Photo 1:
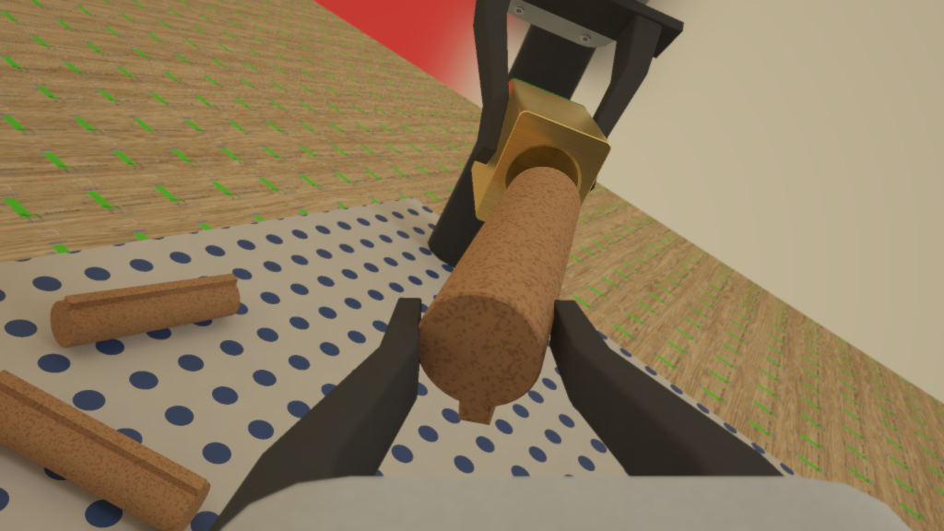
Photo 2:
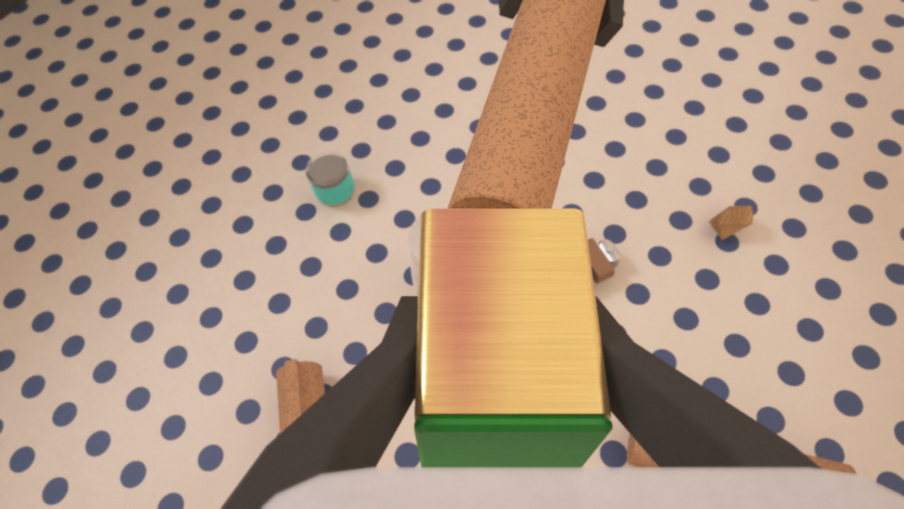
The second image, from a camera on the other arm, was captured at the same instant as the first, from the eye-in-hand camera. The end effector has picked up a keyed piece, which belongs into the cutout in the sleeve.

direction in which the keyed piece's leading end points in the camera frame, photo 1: [0.22, -0.37, 0.90]
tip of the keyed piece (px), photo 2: [494, 227]

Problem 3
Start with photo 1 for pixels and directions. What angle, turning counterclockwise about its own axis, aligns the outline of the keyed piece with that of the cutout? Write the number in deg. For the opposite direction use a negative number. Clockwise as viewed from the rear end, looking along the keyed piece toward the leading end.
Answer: -20
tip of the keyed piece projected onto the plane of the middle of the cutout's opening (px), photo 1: [538, 190]
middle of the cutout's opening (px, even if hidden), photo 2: [496, 259]
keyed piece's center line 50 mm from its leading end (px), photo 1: [520, 254]
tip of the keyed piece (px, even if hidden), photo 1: [542, 203]
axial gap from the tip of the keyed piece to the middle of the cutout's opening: 12 mm
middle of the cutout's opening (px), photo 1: [542, 182]
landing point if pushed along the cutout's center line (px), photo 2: [495, 266]

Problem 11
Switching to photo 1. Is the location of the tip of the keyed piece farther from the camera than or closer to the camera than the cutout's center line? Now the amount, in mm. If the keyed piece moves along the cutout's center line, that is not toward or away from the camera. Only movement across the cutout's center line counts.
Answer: farther, 2 mm
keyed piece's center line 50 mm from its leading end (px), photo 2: [536, 91]
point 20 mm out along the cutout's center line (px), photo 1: [549, 205]

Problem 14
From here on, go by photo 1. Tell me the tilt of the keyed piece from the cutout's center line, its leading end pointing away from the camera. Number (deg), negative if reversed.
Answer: +12

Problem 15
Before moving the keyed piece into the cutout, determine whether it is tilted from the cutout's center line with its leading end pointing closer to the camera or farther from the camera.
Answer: farther
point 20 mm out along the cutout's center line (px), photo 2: [493, 194]
